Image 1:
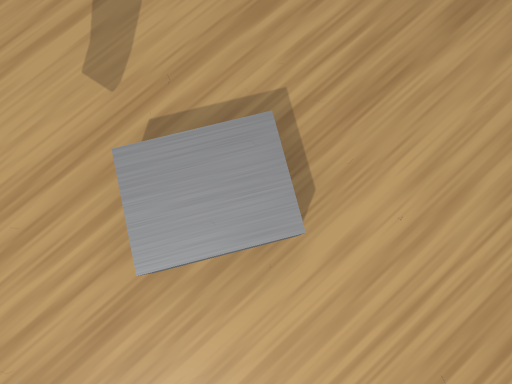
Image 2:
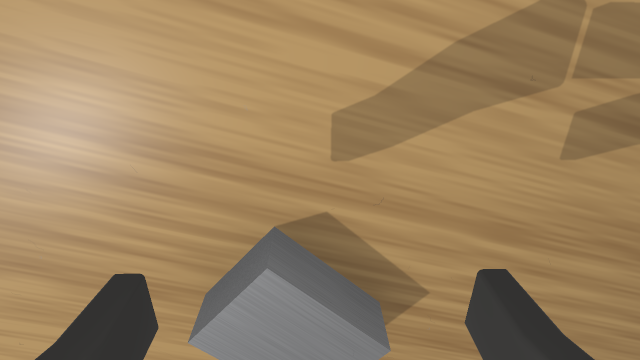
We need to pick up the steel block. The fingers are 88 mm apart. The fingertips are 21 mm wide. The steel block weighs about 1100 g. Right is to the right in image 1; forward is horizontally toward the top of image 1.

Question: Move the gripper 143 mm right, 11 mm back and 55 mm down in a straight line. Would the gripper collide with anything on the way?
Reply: Yes.
